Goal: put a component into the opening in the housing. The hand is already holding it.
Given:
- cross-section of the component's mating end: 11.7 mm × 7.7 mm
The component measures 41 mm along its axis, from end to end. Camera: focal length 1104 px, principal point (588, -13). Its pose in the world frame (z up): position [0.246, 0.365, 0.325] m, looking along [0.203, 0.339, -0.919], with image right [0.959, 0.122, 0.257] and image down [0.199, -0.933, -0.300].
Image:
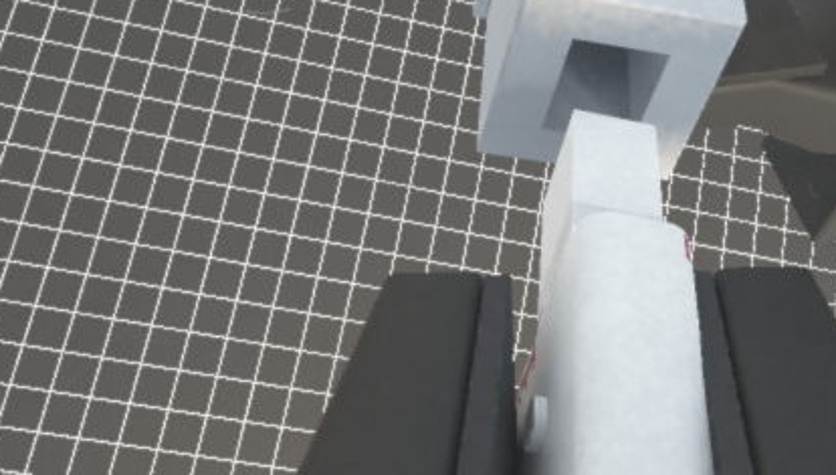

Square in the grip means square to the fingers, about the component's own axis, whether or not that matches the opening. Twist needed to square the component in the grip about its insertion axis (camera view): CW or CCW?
CCW
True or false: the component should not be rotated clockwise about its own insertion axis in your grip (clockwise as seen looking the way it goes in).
True
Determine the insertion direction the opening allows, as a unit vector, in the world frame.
[0.00, 0.89, -0.46]
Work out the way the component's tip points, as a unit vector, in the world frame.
[0.06, 0.79, -0.61]
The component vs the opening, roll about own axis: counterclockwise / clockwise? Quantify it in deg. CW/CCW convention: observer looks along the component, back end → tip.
Clockwise, 1 degree
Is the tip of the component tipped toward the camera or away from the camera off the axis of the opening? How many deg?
Away, 11 degrees
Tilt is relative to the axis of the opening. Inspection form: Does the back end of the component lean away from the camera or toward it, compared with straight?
The back end leans 11° toward the camera.
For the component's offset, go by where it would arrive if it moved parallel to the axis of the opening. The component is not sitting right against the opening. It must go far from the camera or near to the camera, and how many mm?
Near to the camera, by 3.0 mm.
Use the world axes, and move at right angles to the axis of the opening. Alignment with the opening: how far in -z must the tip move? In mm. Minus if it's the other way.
-2.7
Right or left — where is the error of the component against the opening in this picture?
Left
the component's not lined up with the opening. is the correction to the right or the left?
to the right
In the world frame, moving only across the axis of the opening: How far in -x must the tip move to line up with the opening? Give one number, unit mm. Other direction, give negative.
0.3
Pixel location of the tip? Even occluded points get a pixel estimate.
(597, 162)
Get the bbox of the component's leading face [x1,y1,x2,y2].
[545, 109, 652, 211]
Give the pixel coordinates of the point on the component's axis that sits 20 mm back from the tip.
(600, 334)
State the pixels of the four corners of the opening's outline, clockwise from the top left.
(572, 38), (670, 54), (631, 142), (540, 129)
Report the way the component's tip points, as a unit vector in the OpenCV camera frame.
[0.00, -0.54, 0.84]
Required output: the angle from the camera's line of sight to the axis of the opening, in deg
49 degrees
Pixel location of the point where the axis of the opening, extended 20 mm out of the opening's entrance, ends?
(608, 278)
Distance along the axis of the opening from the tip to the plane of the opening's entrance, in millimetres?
5.9 mm
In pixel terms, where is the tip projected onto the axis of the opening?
(604, 141)
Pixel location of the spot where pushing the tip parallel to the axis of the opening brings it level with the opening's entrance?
(596, 113)
